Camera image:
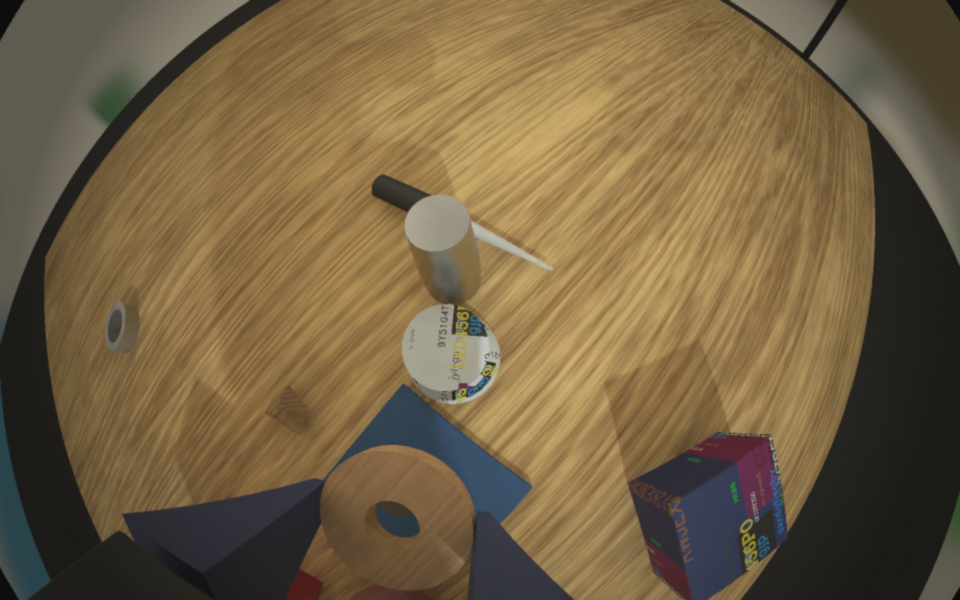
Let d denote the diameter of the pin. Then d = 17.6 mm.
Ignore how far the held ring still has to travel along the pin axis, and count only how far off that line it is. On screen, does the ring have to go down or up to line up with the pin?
Up
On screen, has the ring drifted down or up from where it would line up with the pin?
Down
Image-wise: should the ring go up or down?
Up
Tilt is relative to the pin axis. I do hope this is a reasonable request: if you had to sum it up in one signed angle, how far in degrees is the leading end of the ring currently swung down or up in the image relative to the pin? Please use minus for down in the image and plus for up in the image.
+4°
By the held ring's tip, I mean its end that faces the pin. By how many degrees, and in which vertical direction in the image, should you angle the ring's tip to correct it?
4° down
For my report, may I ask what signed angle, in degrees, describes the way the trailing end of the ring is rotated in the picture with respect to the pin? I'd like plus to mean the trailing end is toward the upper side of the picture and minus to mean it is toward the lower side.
-4°
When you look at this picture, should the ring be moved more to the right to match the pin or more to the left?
left
